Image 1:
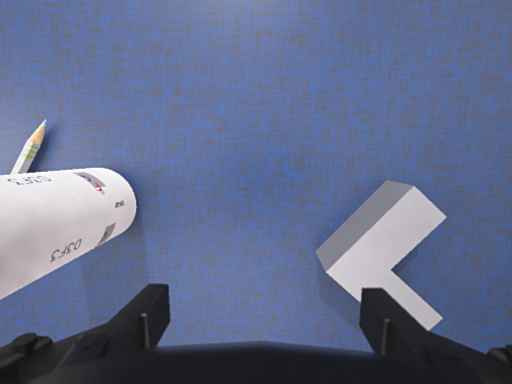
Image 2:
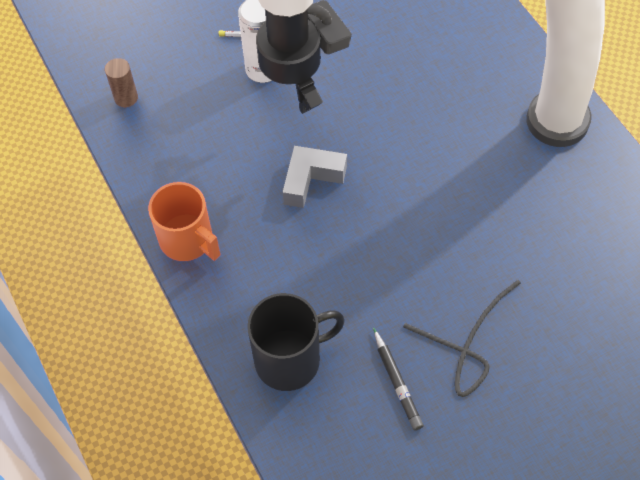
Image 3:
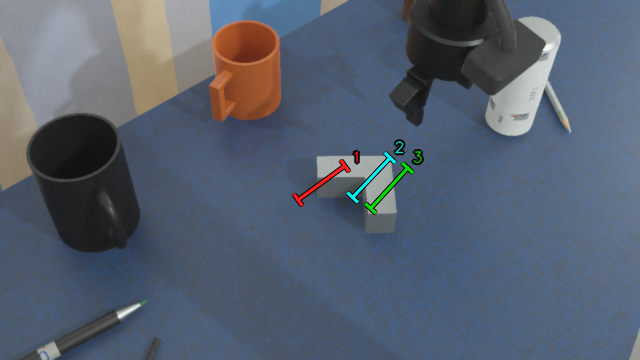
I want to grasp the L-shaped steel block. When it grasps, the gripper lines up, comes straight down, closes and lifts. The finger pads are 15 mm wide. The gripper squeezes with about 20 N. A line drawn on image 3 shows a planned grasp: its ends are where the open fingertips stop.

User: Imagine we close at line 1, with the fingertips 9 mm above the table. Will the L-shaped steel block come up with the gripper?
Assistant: No
